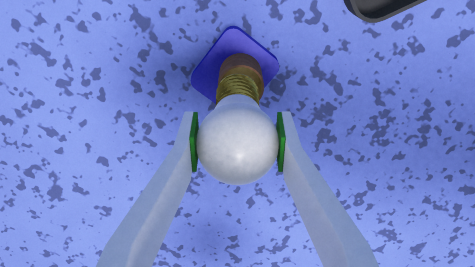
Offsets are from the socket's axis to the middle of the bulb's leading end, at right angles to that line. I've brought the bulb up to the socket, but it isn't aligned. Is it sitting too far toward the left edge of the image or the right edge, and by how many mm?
The left edge, 2.2 mm
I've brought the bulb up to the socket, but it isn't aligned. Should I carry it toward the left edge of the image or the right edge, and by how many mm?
The right edge, 2.2 mm
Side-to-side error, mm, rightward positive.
-2.2 mm
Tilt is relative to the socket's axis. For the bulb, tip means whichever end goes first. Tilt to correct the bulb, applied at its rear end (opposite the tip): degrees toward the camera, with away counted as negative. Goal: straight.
10°
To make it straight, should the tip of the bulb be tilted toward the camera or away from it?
The tip should be tilted 10° away from the camera.
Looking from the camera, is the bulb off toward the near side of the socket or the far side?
Near side
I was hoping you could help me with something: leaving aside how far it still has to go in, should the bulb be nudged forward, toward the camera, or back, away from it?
back
